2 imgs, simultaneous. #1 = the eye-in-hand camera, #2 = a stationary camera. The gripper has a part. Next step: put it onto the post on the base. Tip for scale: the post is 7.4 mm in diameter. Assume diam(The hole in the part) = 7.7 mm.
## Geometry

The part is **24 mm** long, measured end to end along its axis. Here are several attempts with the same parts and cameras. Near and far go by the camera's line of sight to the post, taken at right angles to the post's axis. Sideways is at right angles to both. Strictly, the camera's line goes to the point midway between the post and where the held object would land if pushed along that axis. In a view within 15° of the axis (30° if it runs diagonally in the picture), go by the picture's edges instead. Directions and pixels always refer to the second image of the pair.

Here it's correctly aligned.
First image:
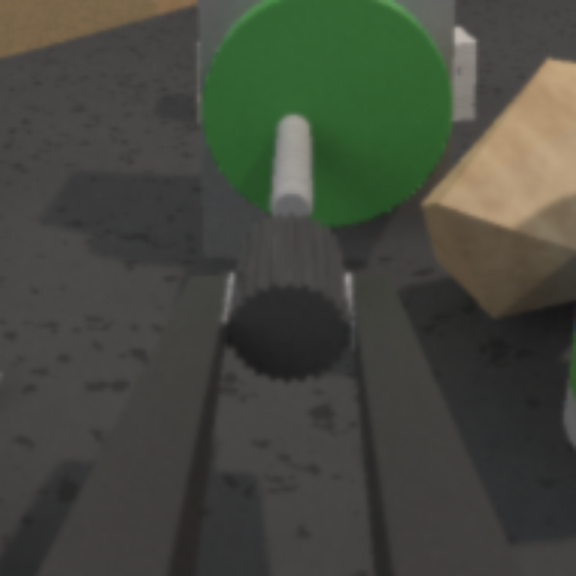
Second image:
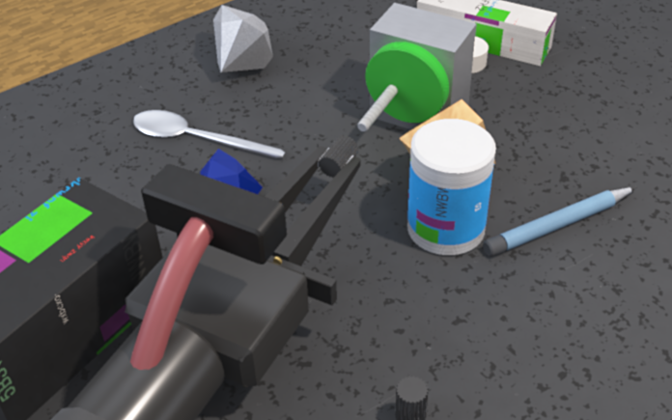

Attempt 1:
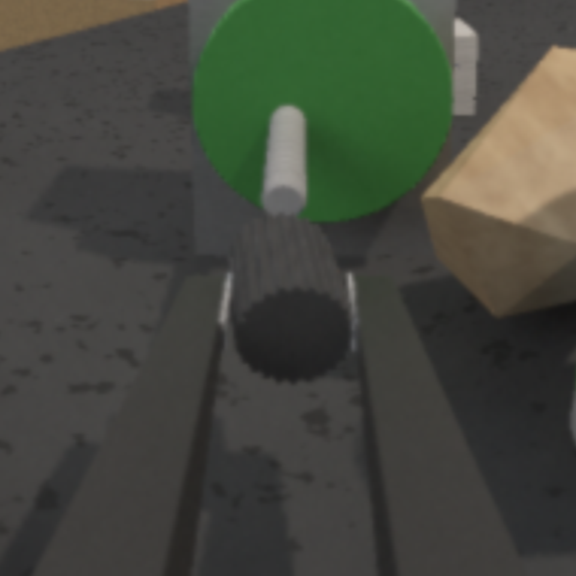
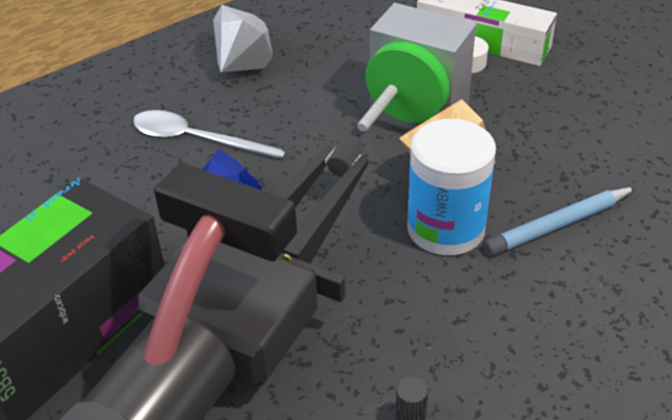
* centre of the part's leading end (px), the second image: x=352, y=144
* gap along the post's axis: 13 mm

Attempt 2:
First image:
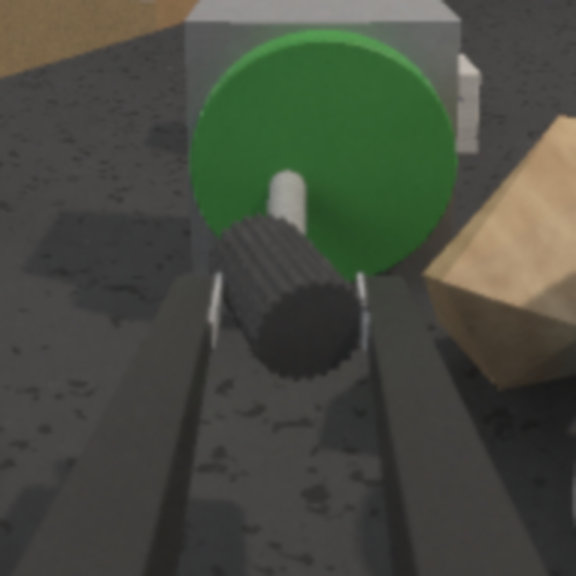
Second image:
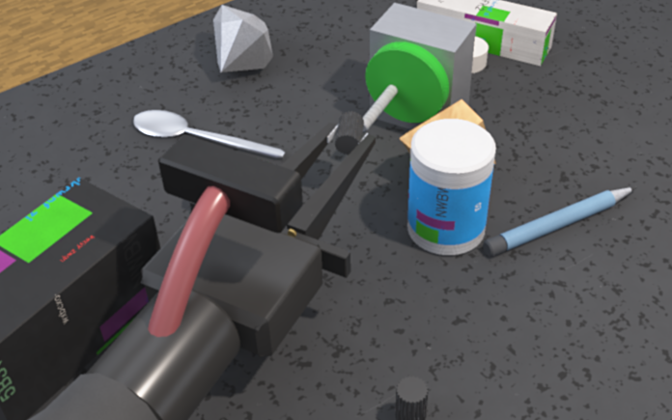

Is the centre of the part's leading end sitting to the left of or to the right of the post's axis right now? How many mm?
left, 8 mm
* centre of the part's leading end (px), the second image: x=351, y=121
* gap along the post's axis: 7 mm

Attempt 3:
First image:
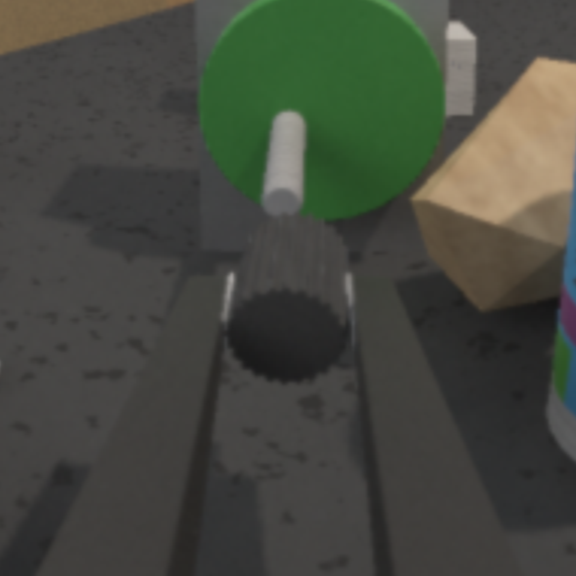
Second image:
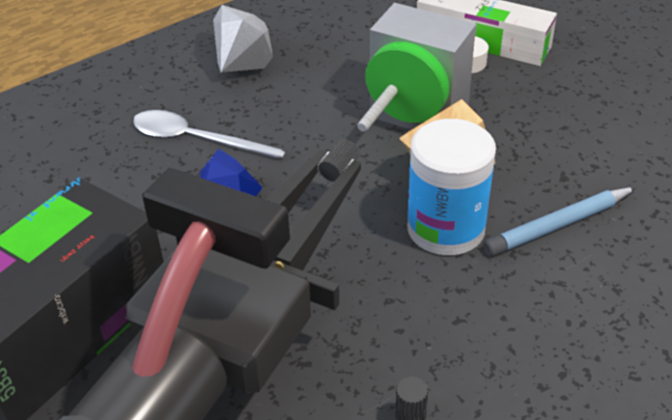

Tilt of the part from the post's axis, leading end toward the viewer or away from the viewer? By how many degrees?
toward, 2.4 deg

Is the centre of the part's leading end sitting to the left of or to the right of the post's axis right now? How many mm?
right, 2 mm
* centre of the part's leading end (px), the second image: x=348, y=149
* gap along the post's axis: 25 mm

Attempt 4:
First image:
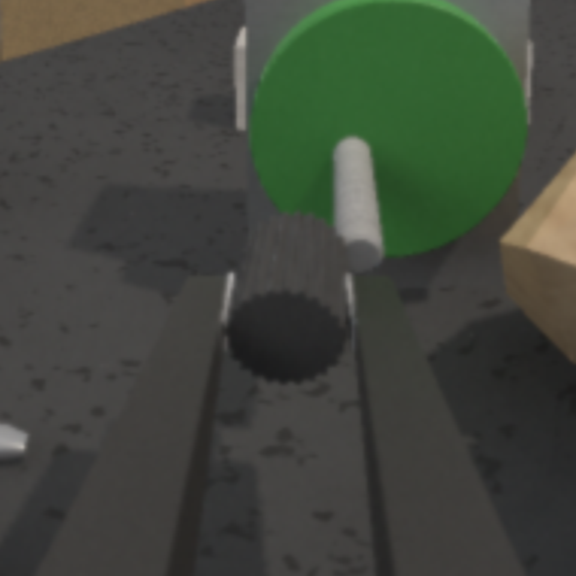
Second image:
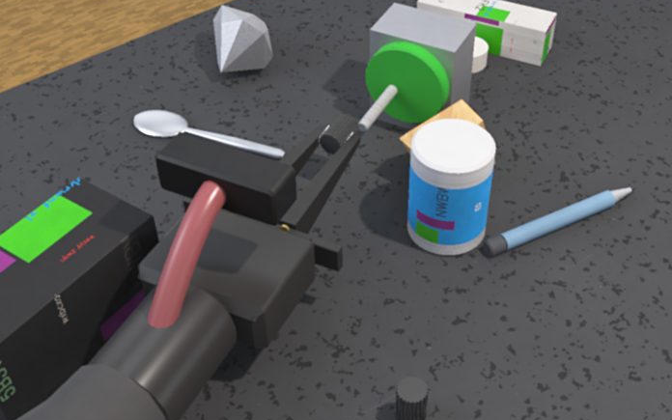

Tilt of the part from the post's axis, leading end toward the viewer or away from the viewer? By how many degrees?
toward, 2.3 deg

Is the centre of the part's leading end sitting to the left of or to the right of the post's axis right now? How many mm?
left, 9 mm
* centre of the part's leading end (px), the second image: x=348, y=123
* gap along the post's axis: 0 mm
